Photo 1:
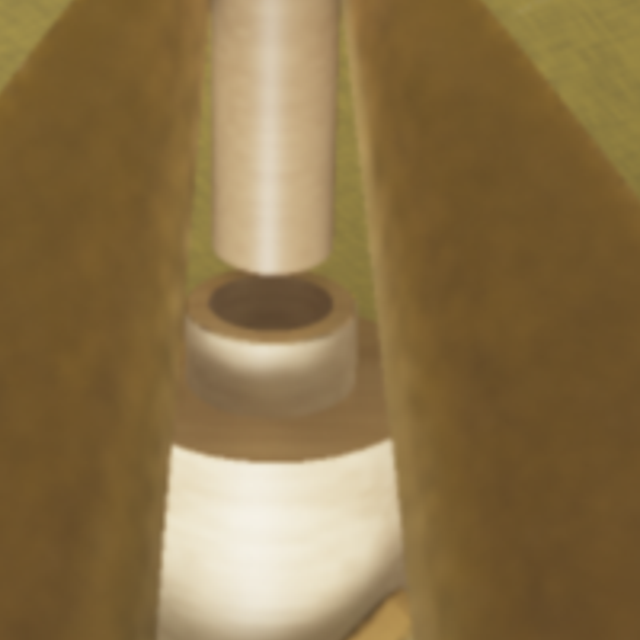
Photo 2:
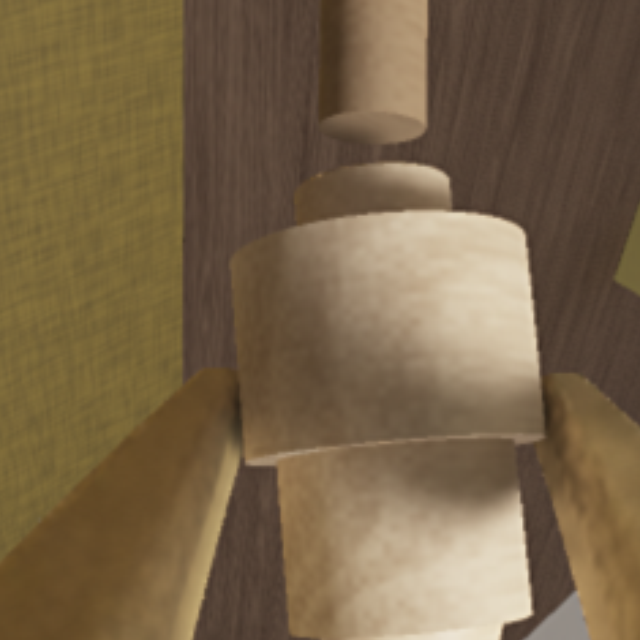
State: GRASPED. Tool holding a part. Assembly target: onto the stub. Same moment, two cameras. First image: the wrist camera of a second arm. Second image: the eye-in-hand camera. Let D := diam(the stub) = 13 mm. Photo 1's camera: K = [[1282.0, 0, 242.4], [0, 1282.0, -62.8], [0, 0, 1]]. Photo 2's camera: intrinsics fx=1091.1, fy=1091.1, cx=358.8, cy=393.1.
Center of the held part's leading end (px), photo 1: [270, 302]
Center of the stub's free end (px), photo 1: [272, 241]
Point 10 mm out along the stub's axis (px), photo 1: [271, 323]
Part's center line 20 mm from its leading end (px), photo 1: [269, 470]
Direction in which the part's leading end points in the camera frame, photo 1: [0.00, -0.99, -0.17]
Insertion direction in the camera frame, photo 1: [0.01, -0.96, -0.28]
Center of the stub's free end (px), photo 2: [371, 128]
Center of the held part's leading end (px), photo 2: [371, 187]
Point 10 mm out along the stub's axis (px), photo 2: [370, 210]
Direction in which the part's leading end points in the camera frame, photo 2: [-0.08, -0.99, 0.12]
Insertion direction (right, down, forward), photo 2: [0.02, -1.00, 0.06]
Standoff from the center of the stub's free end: 7.3 mm
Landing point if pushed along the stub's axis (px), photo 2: [372, 128]
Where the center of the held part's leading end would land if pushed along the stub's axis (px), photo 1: [271, 242]
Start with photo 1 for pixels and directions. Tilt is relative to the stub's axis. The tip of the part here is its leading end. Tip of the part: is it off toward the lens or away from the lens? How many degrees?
Away from the lens, 7°
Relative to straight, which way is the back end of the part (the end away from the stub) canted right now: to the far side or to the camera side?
Camera side
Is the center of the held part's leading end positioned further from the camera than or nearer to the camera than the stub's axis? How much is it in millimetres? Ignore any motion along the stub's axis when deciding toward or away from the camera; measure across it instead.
Nearer, 0.2 mm
